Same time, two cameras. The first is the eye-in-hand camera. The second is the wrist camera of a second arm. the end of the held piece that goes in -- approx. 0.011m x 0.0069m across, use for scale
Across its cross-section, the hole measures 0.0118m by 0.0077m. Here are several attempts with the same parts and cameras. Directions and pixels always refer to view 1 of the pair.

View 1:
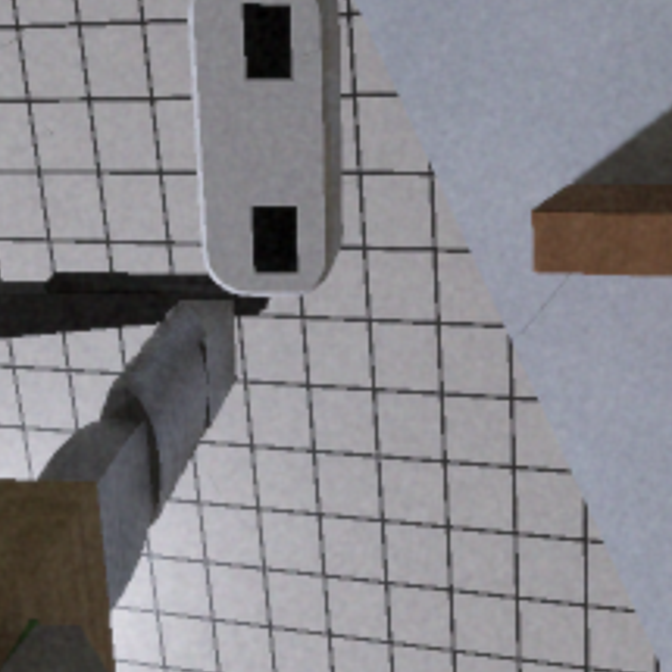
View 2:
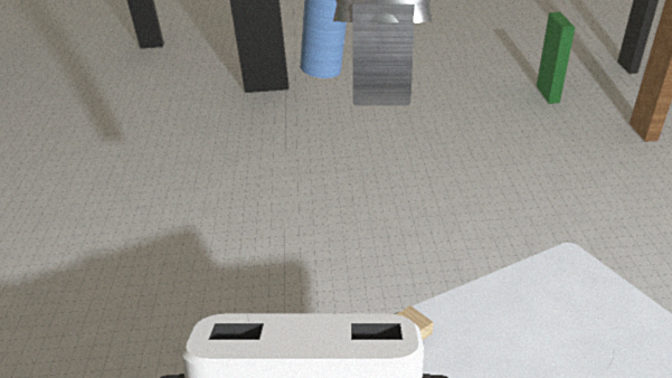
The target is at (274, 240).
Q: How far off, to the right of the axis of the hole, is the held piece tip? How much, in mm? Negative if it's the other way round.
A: -0.1

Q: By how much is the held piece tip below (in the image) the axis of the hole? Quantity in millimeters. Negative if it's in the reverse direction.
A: -0.1

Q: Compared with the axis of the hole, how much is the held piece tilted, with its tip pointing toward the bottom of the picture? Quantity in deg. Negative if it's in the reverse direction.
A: 0

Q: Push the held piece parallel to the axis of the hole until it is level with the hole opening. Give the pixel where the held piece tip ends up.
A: (274, 239)

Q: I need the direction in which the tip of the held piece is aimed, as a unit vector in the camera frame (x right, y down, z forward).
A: [0.05, -0.39, 0.92]

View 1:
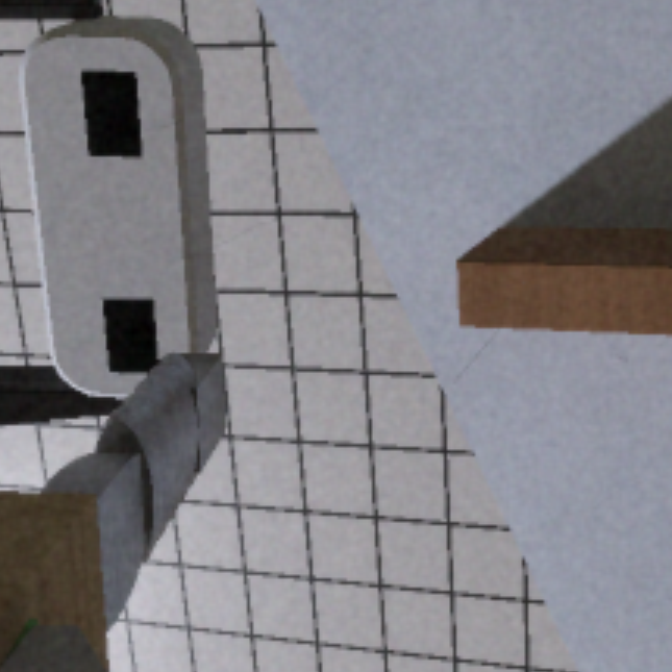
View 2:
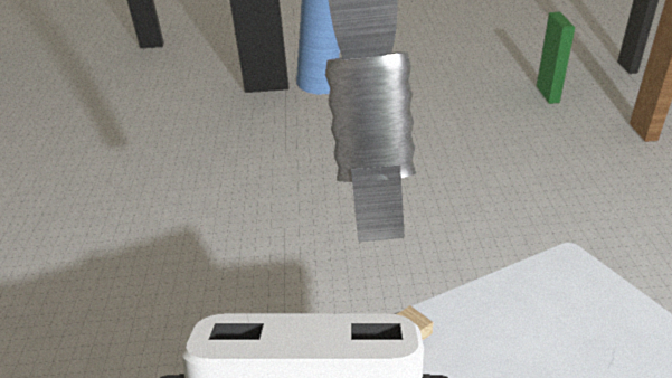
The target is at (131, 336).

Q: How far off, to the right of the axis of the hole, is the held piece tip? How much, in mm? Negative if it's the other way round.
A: 13.9

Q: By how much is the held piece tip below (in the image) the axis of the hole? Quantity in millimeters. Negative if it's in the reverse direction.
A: 1.4

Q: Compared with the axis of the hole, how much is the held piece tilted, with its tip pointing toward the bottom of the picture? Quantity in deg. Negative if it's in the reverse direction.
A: 5

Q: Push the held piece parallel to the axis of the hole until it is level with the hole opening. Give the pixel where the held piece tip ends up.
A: (224, 345)

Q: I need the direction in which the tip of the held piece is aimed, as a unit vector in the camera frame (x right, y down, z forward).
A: [0.03, -0.31, 0.95]

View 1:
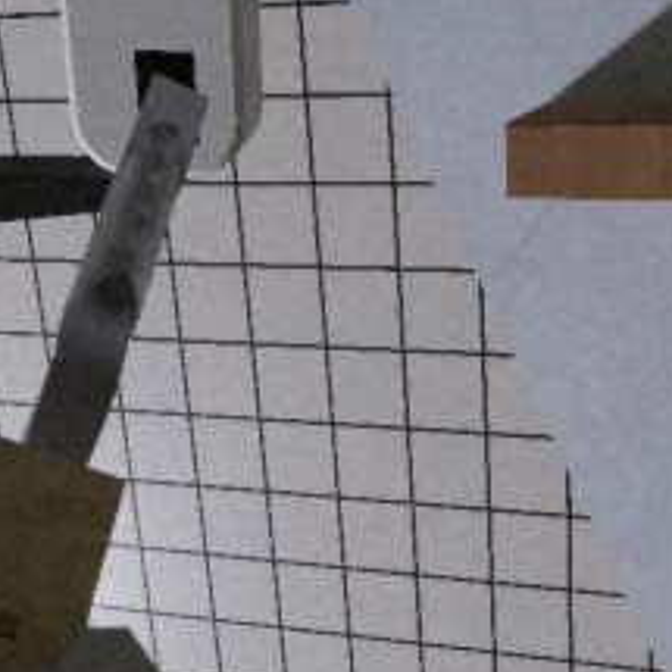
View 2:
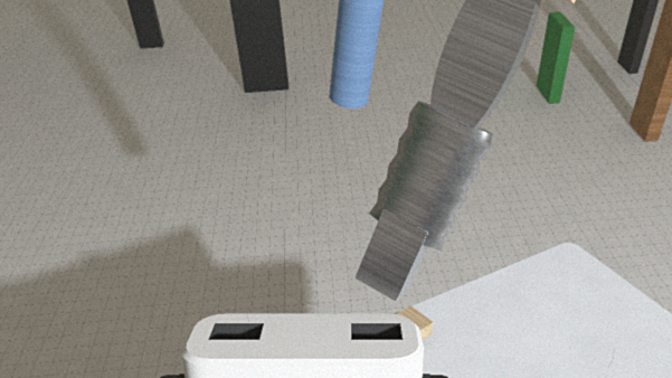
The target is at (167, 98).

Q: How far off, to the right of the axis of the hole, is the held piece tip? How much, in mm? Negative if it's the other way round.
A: 2.4

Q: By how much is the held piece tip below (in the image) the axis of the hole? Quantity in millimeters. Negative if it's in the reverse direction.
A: 0.9

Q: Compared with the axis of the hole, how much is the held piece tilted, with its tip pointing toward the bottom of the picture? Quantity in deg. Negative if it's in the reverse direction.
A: -20

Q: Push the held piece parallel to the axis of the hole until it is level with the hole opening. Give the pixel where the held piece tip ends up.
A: (186, 105)

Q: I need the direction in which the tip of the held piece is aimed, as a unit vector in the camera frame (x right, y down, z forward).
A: [0.03, -0.69, 0.72]
